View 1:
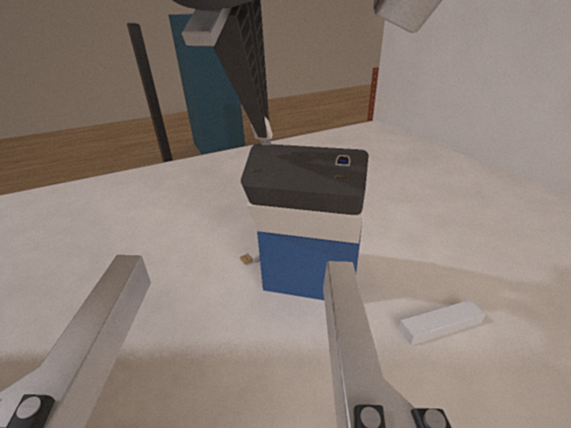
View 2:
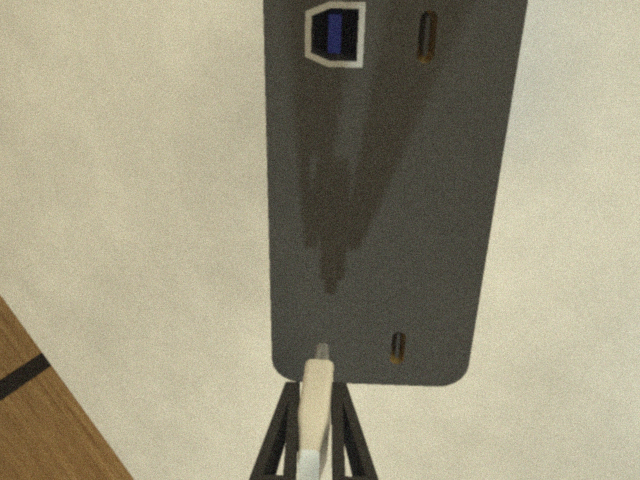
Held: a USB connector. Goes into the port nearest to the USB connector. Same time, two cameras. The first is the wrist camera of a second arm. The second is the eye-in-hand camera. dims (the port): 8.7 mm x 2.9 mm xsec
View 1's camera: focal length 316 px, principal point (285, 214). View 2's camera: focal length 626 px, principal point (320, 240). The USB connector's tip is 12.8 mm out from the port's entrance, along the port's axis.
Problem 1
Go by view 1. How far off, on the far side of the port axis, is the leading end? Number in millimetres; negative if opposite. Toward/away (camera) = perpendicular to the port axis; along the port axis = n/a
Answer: 12
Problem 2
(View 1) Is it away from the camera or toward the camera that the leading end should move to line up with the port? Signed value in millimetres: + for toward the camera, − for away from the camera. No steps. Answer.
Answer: 12
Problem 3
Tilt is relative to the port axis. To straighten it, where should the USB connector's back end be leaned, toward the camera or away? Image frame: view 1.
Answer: It should be leaned toward the camera.
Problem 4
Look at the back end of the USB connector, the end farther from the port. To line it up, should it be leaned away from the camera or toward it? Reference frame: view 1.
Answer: Toward it
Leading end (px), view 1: (266, 143)
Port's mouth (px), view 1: (256, 170)
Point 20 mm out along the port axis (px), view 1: (250, 153)
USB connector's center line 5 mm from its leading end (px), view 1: (264, 138)
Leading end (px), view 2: (322, 358)
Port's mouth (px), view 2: (398, 348)
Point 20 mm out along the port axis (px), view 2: (406, 413)
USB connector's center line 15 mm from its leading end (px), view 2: (315, 415)
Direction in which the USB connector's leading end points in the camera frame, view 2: [0.09, -0.52, 0.85]
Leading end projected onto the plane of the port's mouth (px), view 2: (324, 320)
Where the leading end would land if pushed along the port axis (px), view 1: (269, 154)
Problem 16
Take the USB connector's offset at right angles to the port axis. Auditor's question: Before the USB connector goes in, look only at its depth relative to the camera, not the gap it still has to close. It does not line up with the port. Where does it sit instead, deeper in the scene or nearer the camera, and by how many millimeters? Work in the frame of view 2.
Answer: Nearer the camera, 8 mm
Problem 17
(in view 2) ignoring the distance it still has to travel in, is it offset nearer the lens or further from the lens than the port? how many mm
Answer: nearer the lens, 8 mm
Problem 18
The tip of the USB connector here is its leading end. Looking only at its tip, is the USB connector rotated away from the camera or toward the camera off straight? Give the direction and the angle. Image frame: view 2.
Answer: Toward the camera, 3°
